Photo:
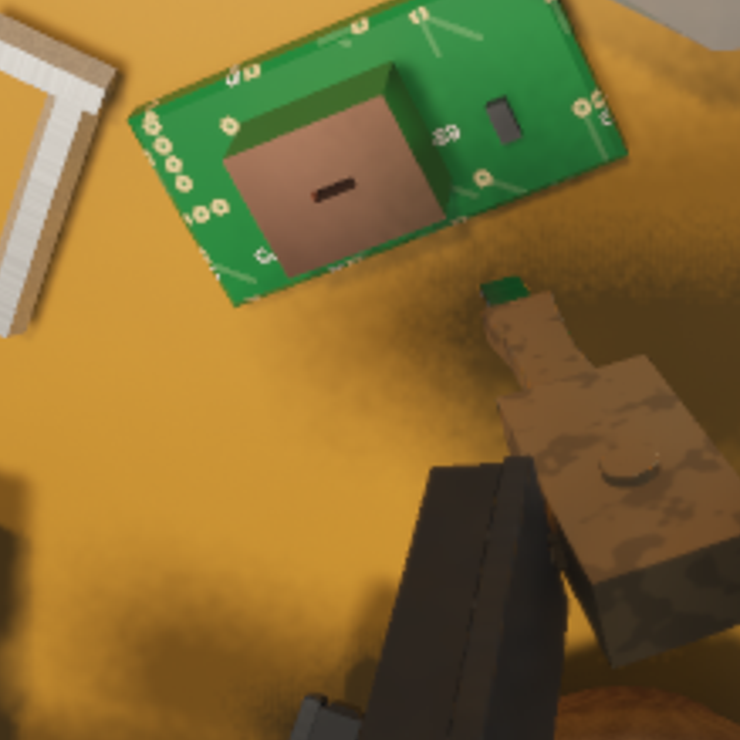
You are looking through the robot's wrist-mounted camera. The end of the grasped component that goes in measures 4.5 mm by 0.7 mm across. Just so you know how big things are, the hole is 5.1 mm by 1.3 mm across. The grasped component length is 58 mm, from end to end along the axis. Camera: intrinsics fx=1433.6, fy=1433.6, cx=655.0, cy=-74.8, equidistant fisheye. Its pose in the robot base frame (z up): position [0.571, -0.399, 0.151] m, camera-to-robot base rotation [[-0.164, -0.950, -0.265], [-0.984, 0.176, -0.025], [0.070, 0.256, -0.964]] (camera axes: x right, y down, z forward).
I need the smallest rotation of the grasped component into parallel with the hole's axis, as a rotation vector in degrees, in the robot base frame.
[-16, -3, 0]
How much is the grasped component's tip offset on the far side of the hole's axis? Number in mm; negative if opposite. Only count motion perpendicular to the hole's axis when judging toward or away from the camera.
5.2
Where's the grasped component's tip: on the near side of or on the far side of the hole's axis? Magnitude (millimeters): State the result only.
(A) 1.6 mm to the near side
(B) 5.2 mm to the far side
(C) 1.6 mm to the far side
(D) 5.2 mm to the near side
B
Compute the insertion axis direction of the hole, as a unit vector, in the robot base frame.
[0.00, 0.00, -1.00]
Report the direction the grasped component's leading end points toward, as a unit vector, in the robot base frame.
[-0.04, 0.27, -0.96]
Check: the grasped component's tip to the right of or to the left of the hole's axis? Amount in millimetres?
18.7 mm right
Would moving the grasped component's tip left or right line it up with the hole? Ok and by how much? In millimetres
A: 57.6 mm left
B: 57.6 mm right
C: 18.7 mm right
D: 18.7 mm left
D
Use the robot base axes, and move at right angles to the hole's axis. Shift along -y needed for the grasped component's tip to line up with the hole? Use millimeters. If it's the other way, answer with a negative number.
-15.3
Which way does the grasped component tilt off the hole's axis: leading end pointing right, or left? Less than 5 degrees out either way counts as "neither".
left
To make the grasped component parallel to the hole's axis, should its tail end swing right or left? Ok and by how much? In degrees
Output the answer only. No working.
13 degrees left
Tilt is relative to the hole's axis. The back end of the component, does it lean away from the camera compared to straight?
No
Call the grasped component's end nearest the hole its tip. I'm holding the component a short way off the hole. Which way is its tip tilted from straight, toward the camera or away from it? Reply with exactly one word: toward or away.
away
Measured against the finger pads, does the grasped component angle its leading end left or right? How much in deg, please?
22 degrees left
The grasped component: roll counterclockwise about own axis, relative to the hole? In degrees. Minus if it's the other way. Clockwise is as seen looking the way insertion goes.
-14
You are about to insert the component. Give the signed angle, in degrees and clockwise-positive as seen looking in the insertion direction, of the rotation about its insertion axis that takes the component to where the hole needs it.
-14°
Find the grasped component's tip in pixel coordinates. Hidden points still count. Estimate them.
[499, 282]
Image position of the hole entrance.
[333, 190]
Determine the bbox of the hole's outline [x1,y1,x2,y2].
[311, 177, 356, 202]
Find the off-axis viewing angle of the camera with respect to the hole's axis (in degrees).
27
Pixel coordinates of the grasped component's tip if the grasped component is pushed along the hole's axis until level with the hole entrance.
[500, 266]
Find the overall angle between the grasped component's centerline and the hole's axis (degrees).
16
